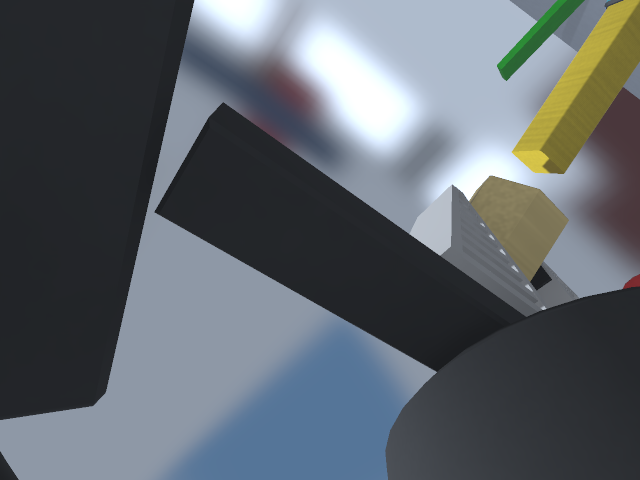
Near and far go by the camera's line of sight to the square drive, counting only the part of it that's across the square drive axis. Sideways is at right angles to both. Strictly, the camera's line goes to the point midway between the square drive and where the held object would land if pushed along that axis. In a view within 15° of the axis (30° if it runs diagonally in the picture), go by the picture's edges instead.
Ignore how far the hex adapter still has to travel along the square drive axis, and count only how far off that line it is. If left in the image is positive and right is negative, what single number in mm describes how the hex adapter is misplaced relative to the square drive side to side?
-1.8 mm
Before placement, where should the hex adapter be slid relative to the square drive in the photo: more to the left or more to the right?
It should be slid more to the left.
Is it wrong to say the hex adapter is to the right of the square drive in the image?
No
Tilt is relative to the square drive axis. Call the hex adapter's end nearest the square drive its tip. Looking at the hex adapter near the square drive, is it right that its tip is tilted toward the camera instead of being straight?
No
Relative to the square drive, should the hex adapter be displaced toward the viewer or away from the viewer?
Away from the viewer
